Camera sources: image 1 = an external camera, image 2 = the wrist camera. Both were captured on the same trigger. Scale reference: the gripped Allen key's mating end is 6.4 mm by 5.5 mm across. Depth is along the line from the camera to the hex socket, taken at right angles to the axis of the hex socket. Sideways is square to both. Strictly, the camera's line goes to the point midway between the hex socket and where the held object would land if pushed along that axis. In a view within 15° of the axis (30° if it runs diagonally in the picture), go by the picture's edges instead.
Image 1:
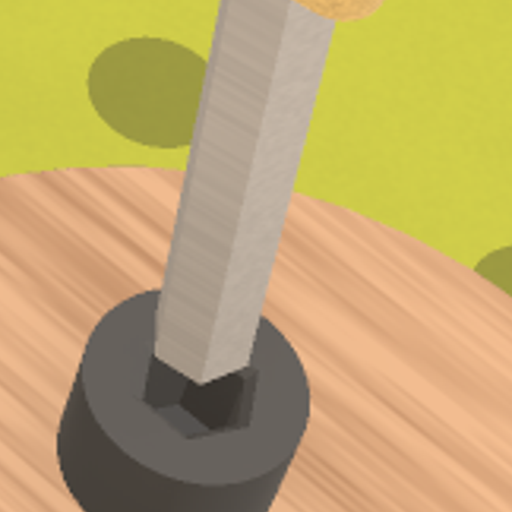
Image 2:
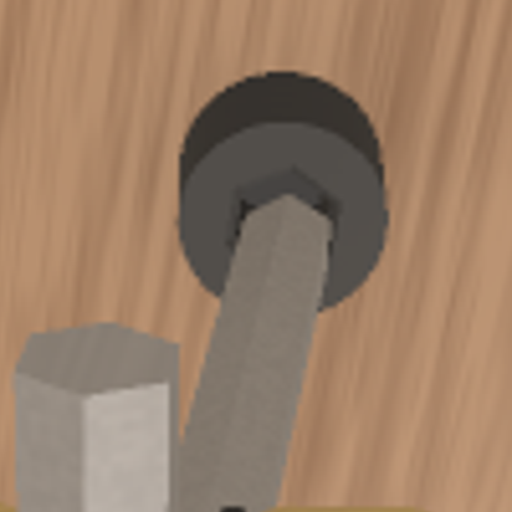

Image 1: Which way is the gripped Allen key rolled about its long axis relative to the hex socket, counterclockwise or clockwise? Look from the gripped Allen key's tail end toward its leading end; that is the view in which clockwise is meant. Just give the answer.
counterclockwise
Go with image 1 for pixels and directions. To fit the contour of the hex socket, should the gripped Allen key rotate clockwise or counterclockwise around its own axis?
clockwise
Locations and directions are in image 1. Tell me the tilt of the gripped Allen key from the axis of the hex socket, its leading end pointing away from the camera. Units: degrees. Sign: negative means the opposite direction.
6
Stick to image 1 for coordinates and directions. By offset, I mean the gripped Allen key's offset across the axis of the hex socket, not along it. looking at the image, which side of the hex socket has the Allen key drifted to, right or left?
left
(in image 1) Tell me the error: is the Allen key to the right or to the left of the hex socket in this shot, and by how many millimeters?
To the left, 1 millimeter
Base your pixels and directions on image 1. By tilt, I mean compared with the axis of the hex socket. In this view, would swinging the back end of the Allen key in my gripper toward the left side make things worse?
Yes
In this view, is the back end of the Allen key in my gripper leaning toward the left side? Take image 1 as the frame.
Yes
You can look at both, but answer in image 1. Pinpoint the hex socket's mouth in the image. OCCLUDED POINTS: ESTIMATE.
(196, 383)
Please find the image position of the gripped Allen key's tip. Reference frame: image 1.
(201, 341)
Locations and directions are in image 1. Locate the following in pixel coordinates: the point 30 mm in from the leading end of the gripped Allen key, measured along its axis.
(265, 62)
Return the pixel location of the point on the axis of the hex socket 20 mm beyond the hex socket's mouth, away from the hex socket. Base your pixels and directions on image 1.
(271, 194)
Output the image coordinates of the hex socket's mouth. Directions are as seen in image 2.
(283, 223)
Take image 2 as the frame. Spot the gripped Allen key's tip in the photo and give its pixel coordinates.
(287, 237)
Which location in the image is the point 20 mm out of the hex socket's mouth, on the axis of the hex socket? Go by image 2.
(289, 363)
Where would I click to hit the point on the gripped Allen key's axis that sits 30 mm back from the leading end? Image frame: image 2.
(237, 441)
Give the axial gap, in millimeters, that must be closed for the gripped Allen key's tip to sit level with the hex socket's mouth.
4 mm
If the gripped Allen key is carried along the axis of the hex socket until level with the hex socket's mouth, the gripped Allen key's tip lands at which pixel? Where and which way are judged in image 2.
(286, 213)
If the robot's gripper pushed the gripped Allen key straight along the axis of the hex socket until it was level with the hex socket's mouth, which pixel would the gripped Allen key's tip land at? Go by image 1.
(187, 375)
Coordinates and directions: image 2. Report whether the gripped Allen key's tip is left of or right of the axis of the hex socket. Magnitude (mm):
0 mm
